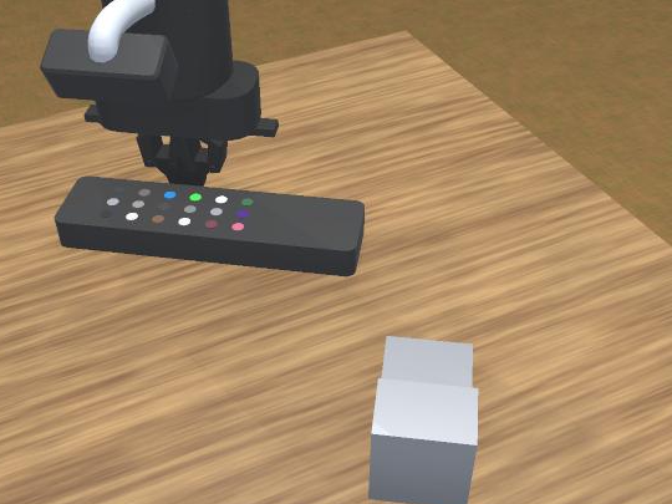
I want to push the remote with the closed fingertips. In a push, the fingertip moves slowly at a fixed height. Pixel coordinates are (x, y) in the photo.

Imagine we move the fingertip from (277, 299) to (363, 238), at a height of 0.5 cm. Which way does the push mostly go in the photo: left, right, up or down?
right

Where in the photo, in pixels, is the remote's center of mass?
(211, 224)

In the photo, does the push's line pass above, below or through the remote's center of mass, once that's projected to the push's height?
Below it

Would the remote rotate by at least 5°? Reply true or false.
true
